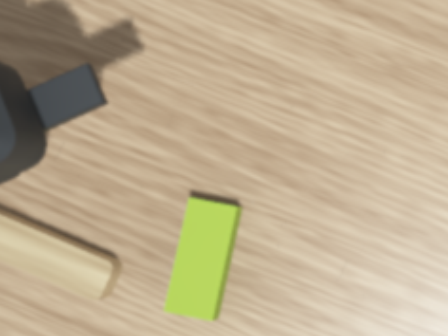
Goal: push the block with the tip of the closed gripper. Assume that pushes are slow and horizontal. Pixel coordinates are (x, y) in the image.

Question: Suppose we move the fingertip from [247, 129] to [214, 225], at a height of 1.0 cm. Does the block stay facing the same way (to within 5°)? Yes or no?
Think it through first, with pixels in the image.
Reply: In the image, it goes mostly down.
The center of mass is at [204, 258].
The push's line passes through the center of mass.
Pushing down, through the center of mass, slides it with almost no turn.
Answer: Yes
